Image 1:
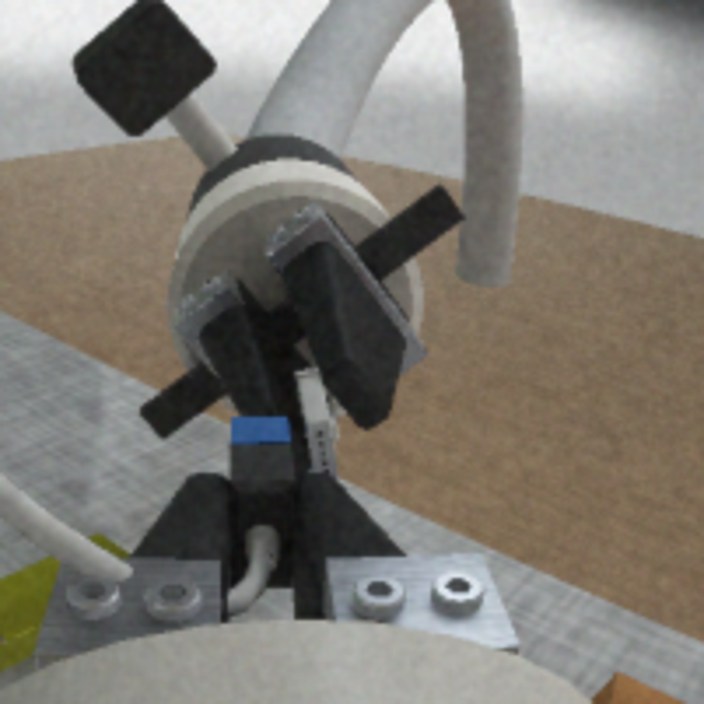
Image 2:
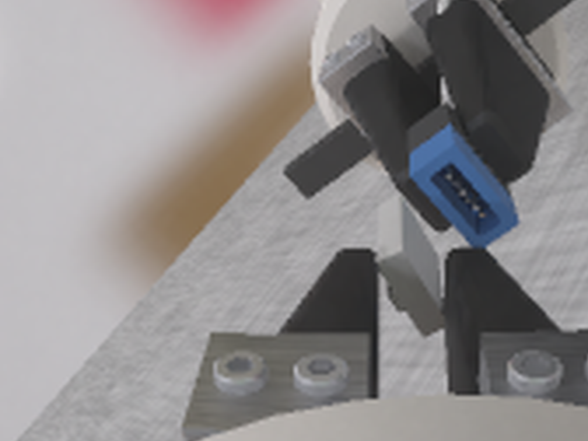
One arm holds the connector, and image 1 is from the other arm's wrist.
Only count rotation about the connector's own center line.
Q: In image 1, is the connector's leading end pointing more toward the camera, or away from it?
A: Toward
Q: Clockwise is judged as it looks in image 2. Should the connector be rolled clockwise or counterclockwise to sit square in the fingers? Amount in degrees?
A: Clockwise, 28°
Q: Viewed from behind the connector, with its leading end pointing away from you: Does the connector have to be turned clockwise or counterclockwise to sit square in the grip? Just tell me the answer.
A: Clockwise
